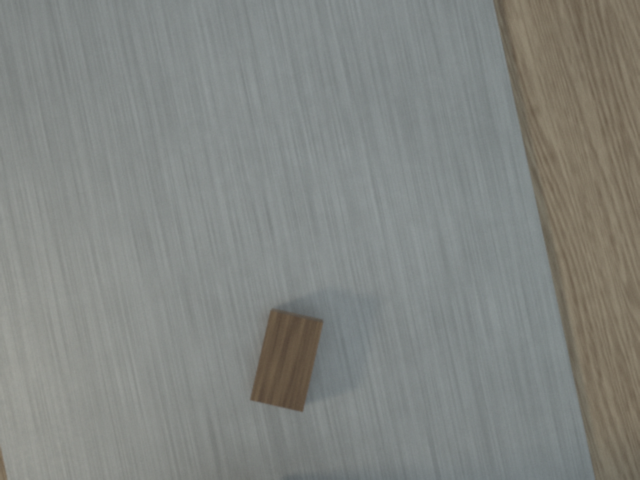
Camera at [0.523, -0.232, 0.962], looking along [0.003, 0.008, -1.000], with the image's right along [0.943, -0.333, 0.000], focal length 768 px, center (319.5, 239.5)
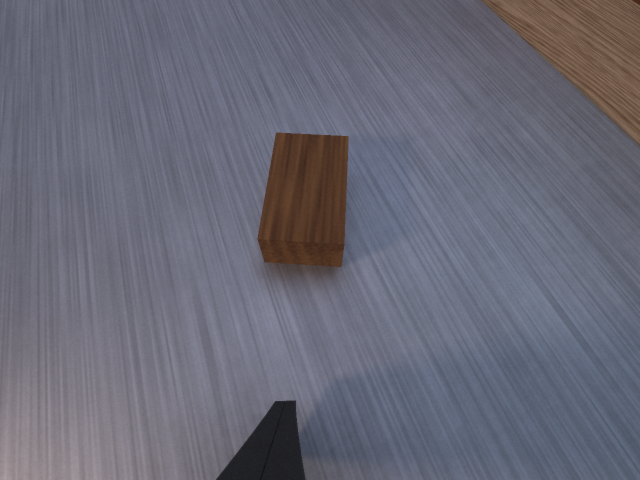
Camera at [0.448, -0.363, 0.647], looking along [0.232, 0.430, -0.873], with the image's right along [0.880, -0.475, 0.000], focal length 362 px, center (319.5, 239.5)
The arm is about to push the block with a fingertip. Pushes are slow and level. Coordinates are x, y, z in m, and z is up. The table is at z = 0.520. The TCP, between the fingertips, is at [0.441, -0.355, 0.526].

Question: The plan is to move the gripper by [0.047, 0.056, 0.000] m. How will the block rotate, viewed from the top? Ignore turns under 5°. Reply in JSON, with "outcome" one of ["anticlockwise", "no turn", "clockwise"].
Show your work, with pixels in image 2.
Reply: The push goes from [286, 429] to [332, 224].
In image 2, it goes mostly up.
The center of mass is at [307, 197]. Projected to the push's height, it's at [307, 202].
The push's line passes right of the center of mass.
Pushing up, right of the center of mass, turns it counterclockwise.
Answer: {"outcome": "anticlockwise"}

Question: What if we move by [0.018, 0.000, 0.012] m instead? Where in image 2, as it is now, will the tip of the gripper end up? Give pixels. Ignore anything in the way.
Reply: [341, 393]
